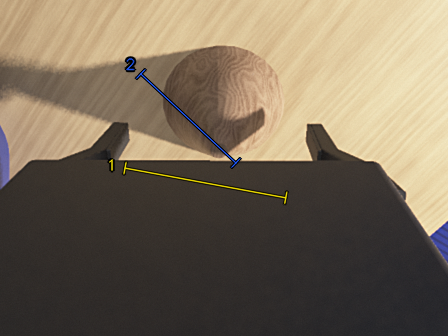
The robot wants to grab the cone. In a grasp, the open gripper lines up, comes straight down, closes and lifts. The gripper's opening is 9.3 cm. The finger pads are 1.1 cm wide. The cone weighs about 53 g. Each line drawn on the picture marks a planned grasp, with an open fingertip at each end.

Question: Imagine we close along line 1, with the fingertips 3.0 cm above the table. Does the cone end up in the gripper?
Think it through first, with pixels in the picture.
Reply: Open fingertips: [125, 168] and [285, 197]
Way in: clear.
Between the pads: nothing. They close 1.3 cm to the side of it.
Answer: No
